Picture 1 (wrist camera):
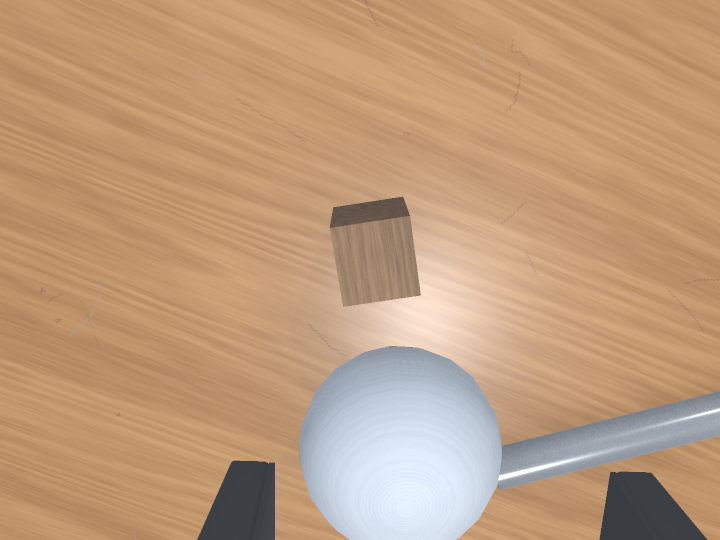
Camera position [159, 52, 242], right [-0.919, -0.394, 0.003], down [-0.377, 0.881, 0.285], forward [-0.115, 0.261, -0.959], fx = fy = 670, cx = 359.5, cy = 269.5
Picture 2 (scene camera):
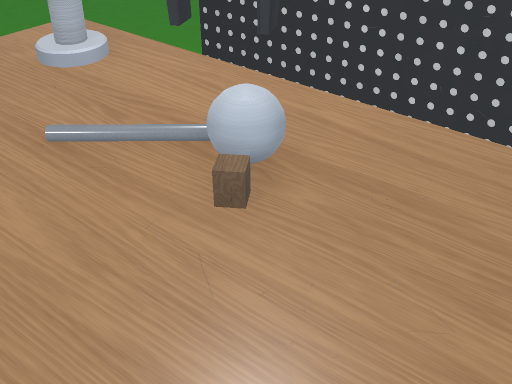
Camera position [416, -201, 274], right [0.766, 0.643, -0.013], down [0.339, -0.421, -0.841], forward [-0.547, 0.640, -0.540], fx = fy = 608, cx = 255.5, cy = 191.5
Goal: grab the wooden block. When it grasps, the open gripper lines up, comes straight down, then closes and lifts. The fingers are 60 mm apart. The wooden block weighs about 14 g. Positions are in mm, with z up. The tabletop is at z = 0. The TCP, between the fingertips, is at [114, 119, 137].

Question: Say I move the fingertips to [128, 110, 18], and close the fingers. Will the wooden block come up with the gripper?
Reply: Yes.

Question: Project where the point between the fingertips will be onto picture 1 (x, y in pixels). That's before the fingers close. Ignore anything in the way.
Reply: [373, 266]

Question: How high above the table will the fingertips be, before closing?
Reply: 18 mm

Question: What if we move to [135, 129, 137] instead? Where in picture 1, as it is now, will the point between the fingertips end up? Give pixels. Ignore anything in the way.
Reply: [312, 524]
